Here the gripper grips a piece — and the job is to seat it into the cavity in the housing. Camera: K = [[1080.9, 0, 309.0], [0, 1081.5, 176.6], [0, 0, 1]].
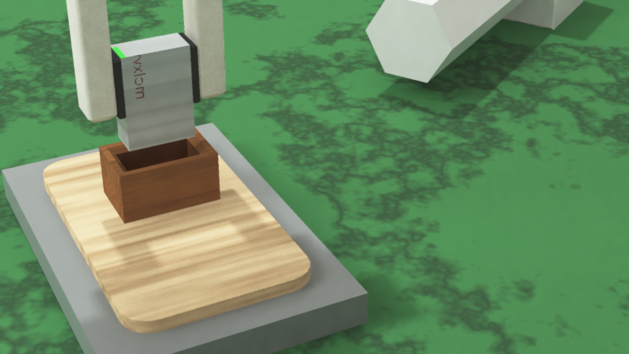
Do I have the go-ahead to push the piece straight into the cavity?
Yes. It's lined up and straight, so slide it straight in.
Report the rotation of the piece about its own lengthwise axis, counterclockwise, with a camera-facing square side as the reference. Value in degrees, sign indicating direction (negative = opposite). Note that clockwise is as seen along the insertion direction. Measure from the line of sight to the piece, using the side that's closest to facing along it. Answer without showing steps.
18
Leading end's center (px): (156, 136)
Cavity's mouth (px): (158, 149)
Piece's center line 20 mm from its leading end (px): (152, 79)
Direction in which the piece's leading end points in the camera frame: [0.00, 0.86, 0.51]
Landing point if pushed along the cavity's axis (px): (157, 150)
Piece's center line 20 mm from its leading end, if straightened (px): (152, 79)
